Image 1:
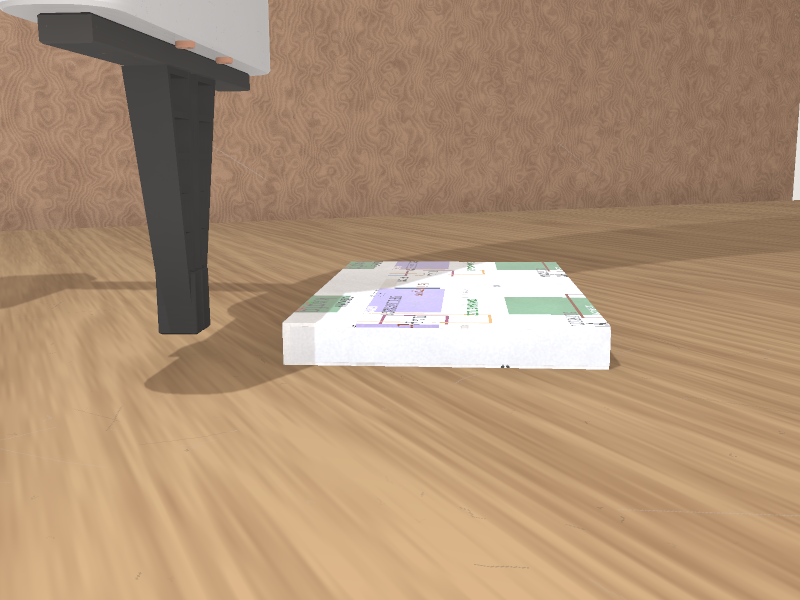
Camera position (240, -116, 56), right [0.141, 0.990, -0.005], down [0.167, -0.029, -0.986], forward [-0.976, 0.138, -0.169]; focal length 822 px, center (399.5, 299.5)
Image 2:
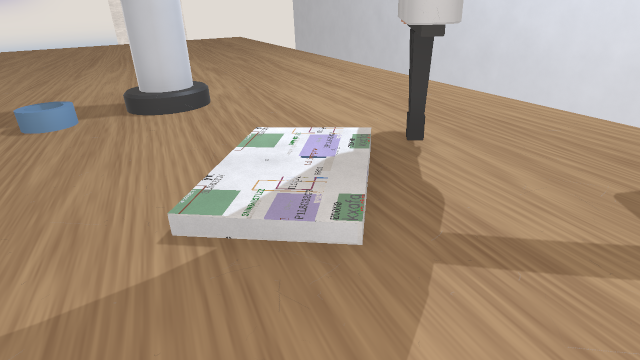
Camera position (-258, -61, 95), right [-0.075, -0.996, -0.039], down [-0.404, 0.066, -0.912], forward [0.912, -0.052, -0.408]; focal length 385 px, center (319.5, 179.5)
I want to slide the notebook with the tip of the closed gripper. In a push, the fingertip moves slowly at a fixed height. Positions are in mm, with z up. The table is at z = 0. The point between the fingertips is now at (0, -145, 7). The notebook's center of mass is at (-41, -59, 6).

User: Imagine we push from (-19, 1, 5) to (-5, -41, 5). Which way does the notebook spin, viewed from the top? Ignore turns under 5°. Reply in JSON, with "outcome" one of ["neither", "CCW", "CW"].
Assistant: {"outcome": "CW"}
